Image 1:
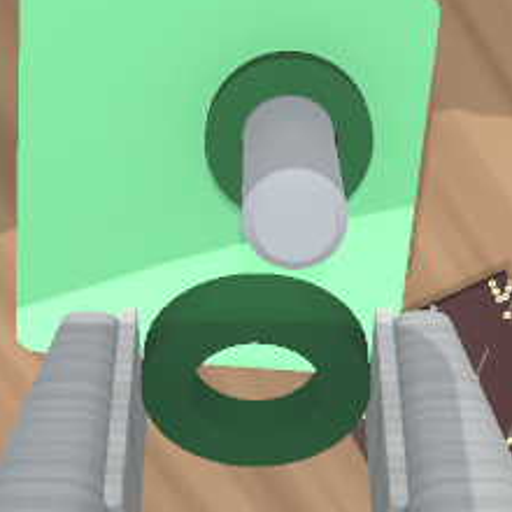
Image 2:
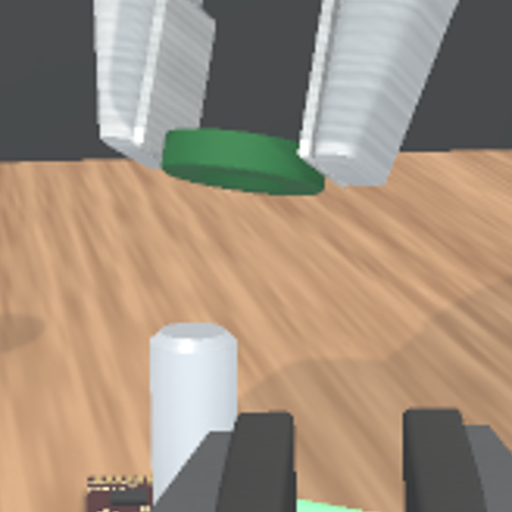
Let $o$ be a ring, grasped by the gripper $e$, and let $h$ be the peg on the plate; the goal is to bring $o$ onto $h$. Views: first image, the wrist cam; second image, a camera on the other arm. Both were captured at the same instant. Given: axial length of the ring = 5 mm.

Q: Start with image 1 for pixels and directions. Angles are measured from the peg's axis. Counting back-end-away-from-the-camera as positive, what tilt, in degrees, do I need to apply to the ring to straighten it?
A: -20 degrees
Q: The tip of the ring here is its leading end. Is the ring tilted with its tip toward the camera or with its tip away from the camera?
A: It's tilted 20° with its tip toward the camera.
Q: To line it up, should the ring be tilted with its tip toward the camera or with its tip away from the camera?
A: Tilt it 20° with its tip away from the camera.
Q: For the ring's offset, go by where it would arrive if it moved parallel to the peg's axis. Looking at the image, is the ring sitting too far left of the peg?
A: Yes
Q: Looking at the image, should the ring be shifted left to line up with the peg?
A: No
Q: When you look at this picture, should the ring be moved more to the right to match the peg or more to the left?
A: right
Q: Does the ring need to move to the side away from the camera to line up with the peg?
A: No
